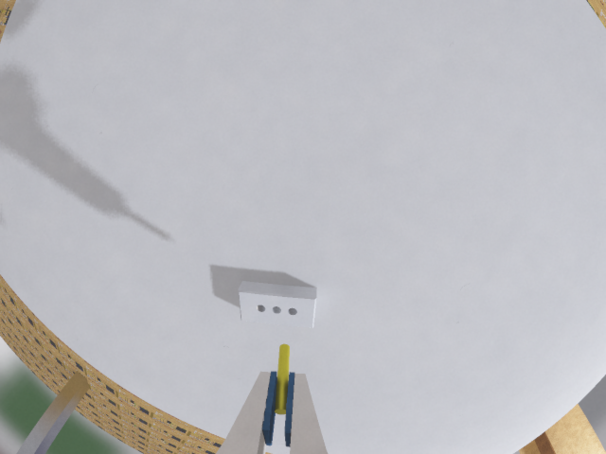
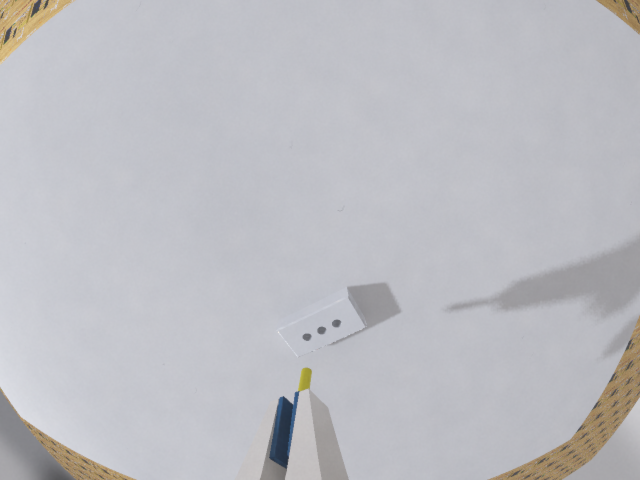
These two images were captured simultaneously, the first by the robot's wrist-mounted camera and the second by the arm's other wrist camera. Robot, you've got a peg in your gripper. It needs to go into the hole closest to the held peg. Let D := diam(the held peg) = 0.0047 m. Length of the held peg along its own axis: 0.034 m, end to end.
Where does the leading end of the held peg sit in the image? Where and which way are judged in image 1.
(284, 347)
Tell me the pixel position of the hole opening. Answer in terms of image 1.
(292, 311)
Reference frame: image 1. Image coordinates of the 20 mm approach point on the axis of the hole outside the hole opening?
(288, 337)
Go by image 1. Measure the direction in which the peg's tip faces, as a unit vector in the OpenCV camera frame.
[-0.01, -0.35, 0.94]
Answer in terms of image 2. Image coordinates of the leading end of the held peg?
(306, 371)
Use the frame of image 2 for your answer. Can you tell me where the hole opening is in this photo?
(307, 337)
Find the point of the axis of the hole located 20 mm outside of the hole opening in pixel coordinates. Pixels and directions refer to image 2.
(305, 362)
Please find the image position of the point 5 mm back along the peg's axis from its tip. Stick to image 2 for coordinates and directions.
(305, 379)
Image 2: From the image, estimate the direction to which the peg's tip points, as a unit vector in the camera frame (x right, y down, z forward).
[0.07, -0.31, 0.95]
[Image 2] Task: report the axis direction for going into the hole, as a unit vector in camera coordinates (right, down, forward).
[0.00, -0.27, 0.96]
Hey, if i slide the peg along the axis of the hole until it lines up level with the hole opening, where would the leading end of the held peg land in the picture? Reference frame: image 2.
(308, 336)
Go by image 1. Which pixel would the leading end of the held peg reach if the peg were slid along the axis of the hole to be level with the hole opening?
(290, 311)
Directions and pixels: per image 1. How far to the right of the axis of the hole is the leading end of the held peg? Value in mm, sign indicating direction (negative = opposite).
-1.0
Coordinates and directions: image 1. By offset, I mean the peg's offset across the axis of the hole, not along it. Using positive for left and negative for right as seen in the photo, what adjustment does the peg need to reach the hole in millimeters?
-1.0 mm
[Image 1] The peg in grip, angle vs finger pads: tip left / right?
left
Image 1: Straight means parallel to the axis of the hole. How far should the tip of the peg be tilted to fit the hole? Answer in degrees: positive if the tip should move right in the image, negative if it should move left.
+4°
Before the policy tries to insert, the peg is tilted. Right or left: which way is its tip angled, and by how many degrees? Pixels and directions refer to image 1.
Left, 4 degrees
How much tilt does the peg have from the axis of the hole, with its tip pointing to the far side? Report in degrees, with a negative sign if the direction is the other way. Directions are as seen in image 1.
1
